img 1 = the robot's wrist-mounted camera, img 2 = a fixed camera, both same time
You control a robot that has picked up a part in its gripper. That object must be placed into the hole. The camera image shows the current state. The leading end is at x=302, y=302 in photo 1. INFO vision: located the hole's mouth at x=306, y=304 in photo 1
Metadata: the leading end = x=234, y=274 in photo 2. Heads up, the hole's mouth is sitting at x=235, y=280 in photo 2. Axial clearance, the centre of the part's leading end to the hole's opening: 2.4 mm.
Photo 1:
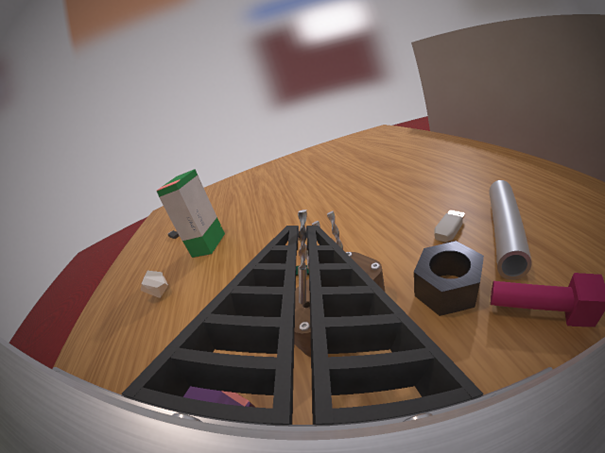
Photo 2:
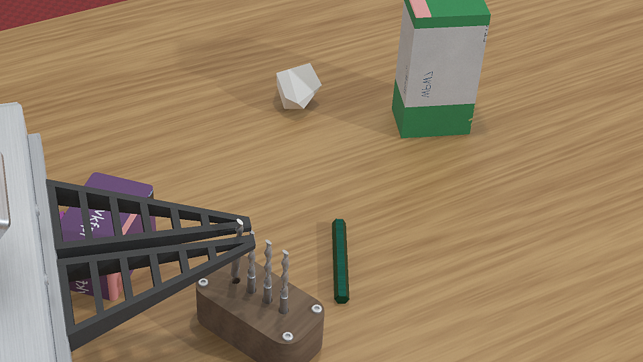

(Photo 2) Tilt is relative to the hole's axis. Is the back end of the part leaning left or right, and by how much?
Right, 3°

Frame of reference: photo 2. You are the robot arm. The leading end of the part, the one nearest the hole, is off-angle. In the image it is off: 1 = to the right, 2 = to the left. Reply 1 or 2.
2

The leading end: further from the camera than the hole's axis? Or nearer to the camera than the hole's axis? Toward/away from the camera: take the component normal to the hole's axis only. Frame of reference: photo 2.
Further

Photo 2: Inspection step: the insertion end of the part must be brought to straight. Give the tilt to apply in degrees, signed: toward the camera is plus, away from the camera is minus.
17°

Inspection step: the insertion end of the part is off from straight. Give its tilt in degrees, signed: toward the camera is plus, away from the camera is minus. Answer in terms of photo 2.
-17°

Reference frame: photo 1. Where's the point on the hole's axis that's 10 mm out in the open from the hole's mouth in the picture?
x=301, y=291

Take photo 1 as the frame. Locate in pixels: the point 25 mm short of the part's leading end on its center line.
x=302, y=265

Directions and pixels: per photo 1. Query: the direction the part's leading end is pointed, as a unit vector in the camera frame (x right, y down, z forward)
[0.00, 0.87, 0.48]

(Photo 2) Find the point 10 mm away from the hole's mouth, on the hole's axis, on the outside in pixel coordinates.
x=235, y=266

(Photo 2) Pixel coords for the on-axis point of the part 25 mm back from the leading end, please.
x=237, y=250

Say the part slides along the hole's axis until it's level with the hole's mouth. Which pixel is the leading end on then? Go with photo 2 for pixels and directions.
x=234, y=277

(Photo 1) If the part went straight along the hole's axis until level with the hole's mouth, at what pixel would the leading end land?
x=303, y=305

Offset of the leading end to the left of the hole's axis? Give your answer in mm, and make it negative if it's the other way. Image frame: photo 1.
1.5
